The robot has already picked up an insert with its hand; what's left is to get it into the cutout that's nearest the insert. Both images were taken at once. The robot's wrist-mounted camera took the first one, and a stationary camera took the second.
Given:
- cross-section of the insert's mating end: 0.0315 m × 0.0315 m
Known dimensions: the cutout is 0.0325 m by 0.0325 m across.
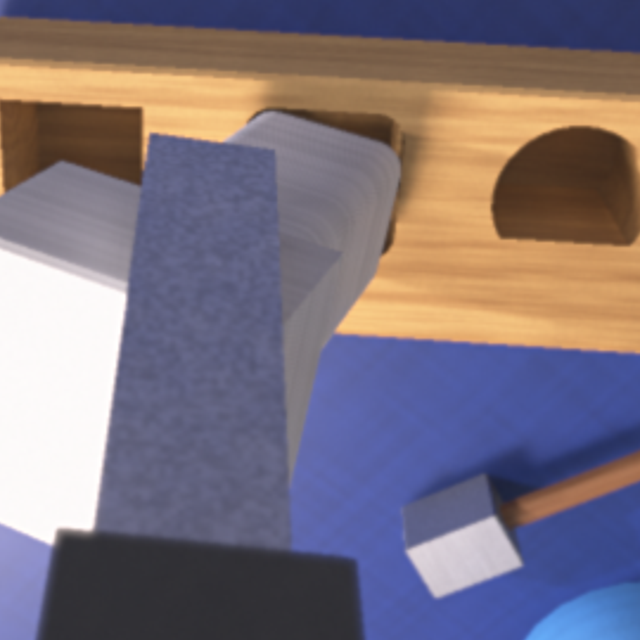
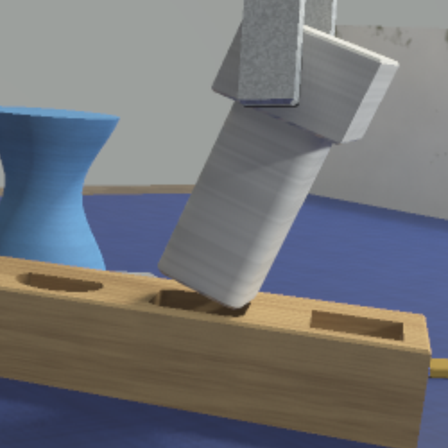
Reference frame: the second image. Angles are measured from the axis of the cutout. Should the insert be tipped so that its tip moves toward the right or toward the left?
Its tip should move toward the right.
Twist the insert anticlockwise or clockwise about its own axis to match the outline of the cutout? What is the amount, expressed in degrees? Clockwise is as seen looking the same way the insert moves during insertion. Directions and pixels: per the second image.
7.3° anticlockwise
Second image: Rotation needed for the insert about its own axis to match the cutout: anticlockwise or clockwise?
anticlockwise
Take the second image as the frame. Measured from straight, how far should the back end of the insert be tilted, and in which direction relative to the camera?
4.1°, away from the camera
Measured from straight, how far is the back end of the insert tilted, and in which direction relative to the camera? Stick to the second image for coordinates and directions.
4.1°, toward the camera
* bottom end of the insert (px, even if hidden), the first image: [315, 198]
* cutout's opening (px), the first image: [320, 186]
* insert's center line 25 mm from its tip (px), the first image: [271, 243]
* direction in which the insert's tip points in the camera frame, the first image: [0.36, -0.37, 0.86]
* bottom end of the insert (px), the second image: [205, 284]
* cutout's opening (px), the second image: [200, 302]
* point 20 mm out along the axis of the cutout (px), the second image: [206, 246]
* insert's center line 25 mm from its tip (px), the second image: [236, 220]
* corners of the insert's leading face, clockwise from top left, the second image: [156, 271], [180, 260], [253, 297], [233, 310]
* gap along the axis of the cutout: 6.7 mm
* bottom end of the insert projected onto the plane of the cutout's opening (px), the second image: [203, 302]
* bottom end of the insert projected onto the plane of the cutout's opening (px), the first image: [315, 186]
